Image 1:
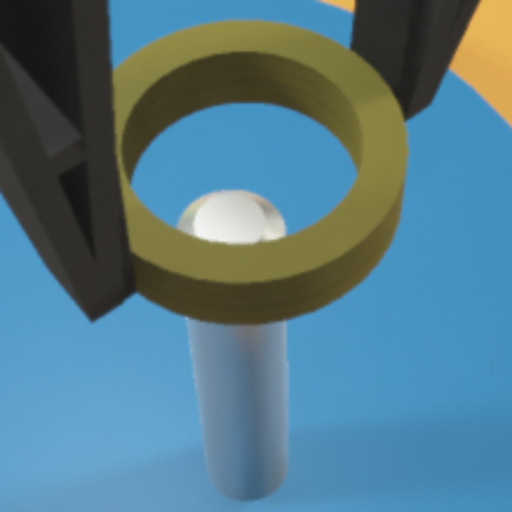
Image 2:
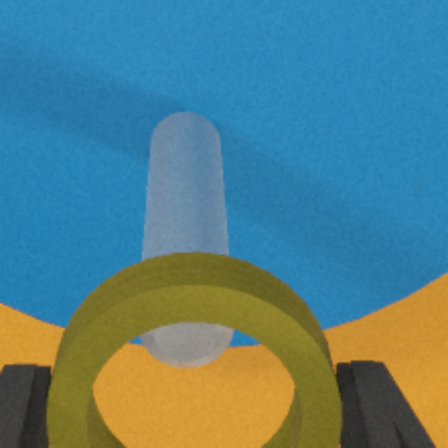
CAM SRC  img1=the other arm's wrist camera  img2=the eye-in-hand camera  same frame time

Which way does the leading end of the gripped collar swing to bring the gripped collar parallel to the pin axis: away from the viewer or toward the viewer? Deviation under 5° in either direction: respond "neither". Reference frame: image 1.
neither
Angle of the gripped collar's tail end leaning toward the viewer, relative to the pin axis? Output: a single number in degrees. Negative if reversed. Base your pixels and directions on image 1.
0
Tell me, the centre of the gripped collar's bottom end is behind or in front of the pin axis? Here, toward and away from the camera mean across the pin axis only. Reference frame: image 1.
In front
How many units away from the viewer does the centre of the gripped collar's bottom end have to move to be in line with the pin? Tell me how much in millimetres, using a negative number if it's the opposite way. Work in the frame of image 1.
1.0
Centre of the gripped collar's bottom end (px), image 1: (245, 191)
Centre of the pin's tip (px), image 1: (229, 222)
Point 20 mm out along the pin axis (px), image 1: (220, 89)
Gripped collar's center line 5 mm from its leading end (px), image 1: (243, 159)
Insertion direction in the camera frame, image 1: [-0.01, 0.51, 0.86]
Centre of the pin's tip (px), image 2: (185, 333)
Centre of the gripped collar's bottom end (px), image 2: (193, 379)
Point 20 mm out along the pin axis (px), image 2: (185, 443)
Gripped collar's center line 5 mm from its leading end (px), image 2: (193, 406)
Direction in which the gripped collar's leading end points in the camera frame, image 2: [0.01, -0.22, 0.98]
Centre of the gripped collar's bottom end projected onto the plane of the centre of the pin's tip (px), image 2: (193, 347)
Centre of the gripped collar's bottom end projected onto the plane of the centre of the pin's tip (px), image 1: (247, 230)
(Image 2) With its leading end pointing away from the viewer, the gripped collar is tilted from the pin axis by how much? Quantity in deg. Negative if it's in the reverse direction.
0
